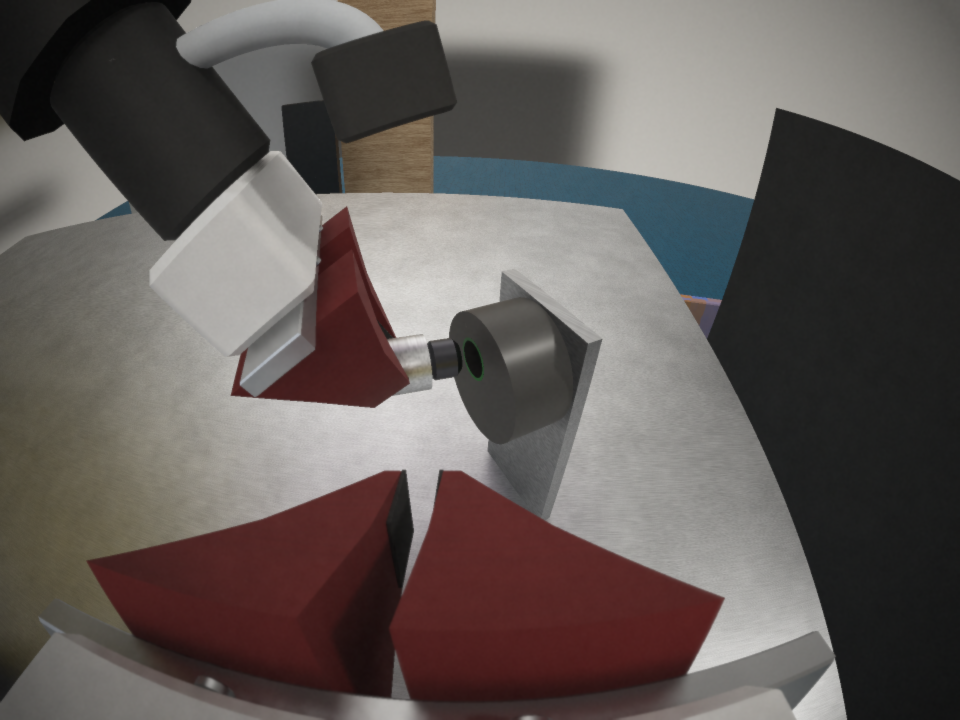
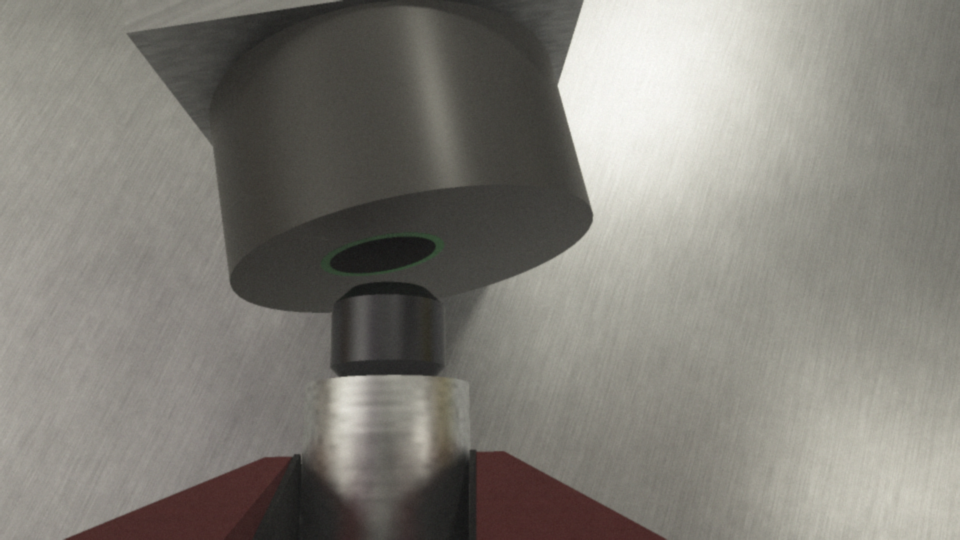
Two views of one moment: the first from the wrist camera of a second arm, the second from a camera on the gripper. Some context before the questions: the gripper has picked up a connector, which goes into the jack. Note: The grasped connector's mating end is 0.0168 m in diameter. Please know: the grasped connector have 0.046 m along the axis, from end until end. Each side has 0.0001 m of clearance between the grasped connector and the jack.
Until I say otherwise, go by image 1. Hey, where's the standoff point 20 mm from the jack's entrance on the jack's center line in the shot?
[430, 372]
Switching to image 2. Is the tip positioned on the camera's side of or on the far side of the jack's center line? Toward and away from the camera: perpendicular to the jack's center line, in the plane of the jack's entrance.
Camera's side
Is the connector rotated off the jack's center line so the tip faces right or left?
Right
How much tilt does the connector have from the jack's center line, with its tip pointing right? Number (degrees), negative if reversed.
11
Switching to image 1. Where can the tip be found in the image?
[458, 356]
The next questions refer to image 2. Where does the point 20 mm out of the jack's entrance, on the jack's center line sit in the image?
[406, 379]
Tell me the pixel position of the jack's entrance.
[383, 255]
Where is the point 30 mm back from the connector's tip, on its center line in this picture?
[387, 501]
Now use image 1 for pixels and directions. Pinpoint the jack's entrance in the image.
[473, 359]
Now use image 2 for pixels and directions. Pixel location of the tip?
[389, 291]
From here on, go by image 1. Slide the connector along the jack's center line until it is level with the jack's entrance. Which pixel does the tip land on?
[473, 352]
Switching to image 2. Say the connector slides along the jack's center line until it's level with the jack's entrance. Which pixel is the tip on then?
[381, 248]
